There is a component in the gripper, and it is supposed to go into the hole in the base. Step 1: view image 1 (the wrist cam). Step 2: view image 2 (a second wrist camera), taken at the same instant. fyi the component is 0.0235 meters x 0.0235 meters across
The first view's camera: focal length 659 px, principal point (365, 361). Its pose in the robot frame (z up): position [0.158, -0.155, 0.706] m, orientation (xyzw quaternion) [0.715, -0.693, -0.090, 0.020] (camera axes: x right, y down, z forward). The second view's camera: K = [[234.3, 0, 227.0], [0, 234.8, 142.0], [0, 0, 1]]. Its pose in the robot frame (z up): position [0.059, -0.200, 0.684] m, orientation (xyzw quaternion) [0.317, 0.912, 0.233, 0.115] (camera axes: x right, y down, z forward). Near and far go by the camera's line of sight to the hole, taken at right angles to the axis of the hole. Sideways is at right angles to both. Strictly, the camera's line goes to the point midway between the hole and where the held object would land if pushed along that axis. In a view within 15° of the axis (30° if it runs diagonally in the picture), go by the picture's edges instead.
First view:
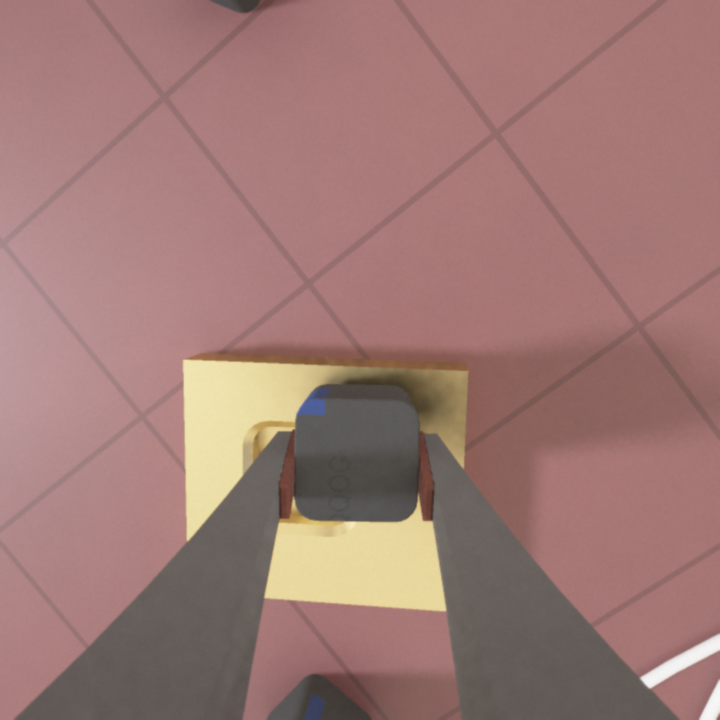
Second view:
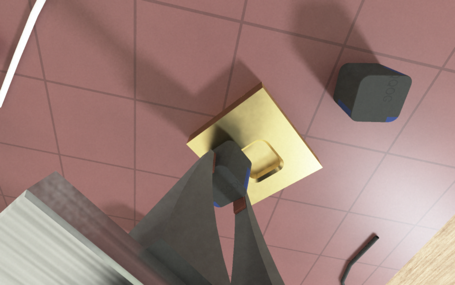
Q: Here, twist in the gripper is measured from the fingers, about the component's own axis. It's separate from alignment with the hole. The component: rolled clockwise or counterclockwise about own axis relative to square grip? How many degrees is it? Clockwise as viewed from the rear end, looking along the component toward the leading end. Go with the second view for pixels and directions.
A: 0 degrees
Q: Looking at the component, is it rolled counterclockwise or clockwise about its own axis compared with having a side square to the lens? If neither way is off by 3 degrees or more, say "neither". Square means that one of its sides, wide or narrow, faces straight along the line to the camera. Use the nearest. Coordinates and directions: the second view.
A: Clockwise
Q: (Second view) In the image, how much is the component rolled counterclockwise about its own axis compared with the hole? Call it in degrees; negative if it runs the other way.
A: 0
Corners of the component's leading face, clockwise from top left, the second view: (203, 155), (231, 137), (254, 165), (226, 180)
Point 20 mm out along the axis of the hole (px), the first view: (281, 511)
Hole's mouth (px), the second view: (257, 162)
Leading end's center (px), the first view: (358, 435)
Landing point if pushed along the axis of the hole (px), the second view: (229, 157)
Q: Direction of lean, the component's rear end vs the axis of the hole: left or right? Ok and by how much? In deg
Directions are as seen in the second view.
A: 7 degrees left
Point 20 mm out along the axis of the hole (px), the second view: (259, 182)
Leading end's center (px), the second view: (228, 160)
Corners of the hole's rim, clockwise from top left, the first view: (250, 427), (351, 432), (349, 530), (251, 524)
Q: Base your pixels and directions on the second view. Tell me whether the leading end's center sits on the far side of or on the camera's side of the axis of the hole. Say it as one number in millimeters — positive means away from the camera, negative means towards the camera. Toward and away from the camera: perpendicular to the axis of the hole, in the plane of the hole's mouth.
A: -4
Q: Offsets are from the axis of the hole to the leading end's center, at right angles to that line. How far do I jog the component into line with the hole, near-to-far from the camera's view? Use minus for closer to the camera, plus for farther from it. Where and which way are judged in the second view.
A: +4 mm
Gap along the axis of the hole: 3 mm
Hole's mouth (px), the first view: (300, 479)
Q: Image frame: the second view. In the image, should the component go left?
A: No
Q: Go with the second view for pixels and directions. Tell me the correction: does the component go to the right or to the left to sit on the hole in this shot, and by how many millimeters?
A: To the right, 19 millimeters
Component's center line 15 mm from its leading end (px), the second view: (223, 174)
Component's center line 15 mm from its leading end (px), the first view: (357, 448)
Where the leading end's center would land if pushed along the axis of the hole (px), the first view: (360, 431)
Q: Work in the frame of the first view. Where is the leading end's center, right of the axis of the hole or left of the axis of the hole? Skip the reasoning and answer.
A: Right
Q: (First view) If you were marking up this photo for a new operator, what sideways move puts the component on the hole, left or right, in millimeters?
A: Left, 7 mm
